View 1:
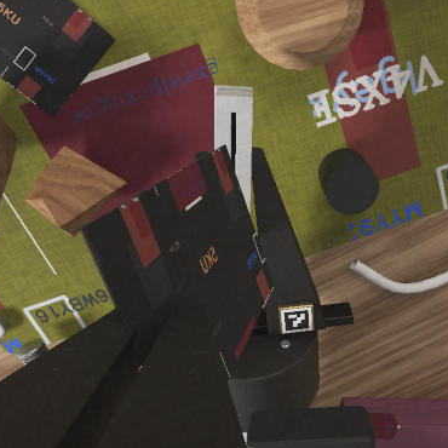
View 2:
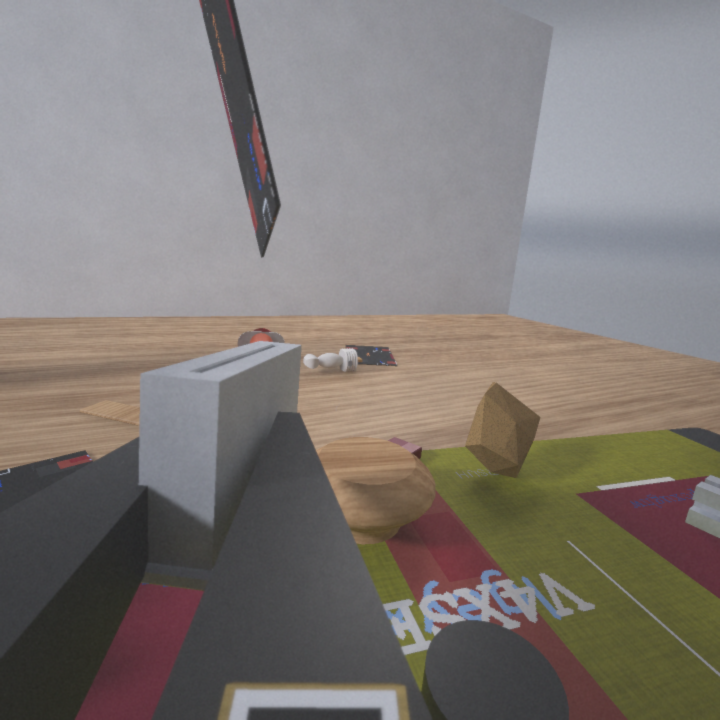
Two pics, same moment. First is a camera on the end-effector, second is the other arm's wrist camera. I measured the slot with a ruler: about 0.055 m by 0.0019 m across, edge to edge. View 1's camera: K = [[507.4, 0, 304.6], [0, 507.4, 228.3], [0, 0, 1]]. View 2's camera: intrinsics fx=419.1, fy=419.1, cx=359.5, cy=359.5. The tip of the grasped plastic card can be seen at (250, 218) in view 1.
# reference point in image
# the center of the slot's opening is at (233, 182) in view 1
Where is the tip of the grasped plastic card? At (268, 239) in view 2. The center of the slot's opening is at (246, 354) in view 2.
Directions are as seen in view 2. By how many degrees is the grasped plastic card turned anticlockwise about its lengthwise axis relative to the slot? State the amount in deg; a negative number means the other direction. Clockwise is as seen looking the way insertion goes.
+20
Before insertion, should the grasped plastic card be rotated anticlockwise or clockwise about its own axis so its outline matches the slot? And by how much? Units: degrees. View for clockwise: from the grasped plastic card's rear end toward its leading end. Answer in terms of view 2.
20° clockwise
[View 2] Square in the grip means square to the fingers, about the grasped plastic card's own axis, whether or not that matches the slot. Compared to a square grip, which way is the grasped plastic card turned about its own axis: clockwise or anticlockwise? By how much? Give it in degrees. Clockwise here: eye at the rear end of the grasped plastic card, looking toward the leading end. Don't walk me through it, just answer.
20° anticlockwise
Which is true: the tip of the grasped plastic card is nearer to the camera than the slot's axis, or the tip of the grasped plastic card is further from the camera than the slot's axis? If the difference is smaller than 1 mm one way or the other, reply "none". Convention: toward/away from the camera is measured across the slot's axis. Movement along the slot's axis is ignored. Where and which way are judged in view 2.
nearer
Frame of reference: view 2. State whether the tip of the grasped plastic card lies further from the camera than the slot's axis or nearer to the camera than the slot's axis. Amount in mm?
7.3 mm nearer
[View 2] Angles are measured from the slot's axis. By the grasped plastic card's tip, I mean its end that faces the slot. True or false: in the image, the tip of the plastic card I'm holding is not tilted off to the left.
True
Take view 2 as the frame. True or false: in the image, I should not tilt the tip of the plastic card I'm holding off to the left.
False
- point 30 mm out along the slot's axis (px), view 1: (233, 203)
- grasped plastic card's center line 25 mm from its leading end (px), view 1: (229, 243)
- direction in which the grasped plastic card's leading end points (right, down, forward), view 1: [0.16, -0.33, 0.93]
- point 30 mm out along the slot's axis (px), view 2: (252, 232)
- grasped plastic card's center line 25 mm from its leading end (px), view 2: (241, 124)
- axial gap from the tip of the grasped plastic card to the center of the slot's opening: 28.0 mm
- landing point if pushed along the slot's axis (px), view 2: (261, 359)
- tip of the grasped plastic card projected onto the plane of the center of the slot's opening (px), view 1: (247, 197)
